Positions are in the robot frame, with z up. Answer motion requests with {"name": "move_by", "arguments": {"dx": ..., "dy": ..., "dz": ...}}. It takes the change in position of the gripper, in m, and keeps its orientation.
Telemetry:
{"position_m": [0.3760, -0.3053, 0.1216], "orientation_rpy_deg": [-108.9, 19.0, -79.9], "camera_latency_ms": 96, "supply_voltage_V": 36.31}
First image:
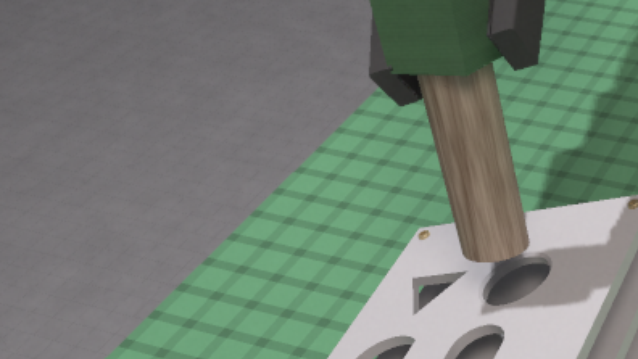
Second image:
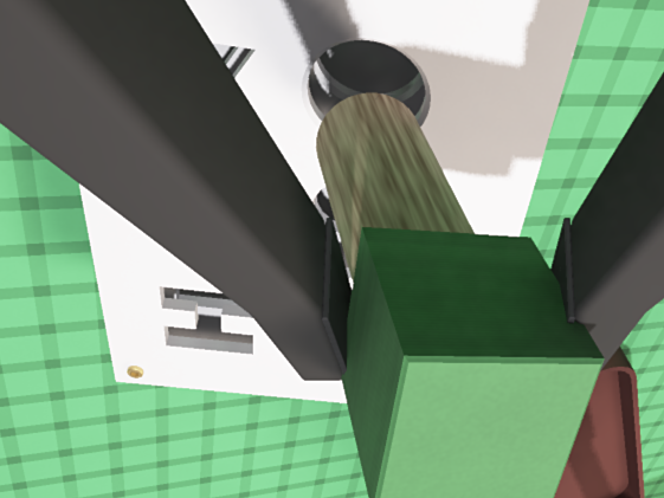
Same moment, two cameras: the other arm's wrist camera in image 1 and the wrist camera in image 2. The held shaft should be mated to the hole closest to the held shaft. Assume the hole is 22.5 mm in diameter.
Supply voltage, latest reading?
36.31 V
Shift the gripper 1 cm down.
{"name": "move_by", "arguments": {"dx": 0.0000, "dy": 0.0000, "dz": -0.0100}}
